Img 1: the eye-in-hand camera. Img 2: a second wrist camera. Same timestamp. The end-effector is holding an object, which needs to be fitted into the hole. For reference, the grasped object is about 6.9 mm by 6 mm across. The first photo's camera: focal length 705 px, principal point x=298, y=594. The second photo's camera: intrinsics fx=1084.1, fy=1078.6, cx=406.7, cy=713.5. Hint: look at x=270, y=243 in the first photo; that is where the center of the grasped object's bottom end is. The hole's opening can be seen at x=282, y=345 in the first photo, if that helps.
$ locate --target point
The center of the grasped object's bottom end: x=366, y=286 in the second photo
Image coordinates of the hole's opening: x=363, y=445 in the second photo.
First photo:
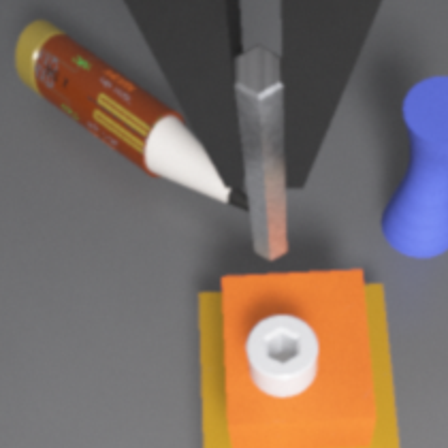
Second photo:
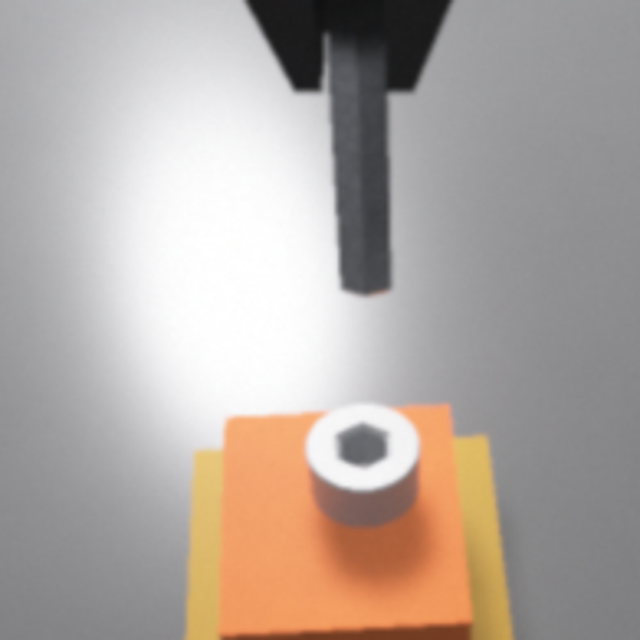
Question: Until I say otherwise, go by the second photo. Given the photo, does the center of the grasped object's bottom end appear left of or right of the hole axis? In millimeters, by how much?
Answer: 1.4 mm right
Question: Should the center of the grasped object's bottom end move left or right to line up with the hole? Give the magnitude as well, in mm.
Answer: 1.4 mm left
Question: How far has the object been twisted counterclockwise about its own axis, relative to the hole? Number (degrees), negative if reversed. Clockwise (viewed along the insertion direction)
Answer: -3
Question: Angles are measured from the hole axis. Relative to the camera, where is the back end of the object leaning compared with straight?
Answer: Away from the camera
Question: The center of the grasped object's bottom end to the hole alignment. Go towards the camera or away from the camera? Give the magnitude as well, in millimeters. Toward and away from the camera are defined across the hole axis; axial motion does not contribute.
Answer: 2.4 mm away
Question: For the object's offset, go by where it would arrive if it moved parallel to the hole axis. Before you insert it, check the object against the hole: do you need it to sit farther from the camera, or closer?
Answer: Farther
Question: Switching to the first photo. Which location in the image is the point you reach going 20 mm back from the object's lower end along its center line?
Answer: x=266, y=184
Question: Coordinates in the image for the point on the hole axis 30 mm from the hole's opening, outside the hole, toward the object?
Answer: x=278, y=253
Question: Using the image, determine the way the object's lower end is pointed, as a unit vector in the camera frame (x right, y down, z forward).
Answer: [-0.01, -0.03, 1.00]
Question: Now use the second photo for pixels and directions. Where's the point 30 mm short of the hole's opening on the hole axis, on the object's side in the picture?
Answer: x=353, y=271
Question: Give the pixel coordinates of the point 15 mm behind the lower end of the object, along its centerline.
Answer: x=361, y=150
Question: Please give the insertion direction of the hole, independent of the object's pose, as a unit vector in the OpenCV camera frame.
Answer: [0.00, 0.47, 0.88]
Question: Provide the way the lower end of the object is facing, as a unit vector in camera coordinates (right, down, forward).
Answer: [0.01, 0.68, 0.73]
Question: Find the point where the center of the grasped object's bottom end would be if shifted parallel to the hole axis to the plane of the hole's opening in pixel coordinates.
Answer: x=373, y=458
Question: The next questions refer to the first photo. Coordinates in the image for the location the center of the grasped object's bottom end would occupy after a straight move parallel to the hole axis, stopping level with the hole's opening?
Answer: x=275, y=336
